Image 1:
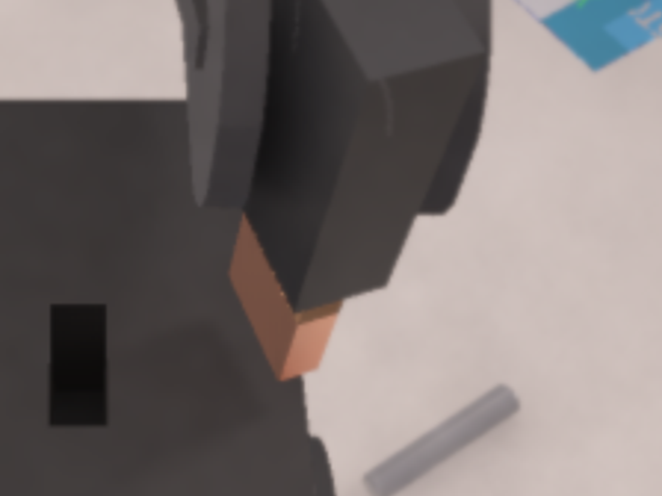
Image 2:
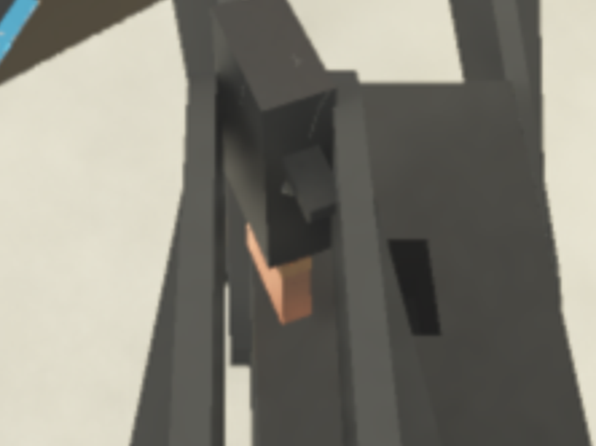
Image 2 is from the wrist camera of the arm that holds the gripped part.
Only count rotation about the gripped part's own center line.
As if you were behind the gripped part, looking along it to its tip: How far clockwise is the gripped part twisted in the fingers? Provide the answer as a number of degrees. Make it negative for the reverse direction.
-20.5

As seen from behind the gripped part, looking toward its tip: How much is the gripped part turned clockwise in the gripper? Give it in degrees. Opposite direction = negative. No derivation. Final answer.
-20.5

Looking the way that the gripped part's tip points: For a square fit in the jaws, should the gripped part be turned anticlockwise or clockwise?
Clockwise

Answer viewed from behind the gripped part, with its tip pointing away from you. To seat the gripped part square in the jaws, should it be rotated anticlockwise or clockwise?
Clockwise
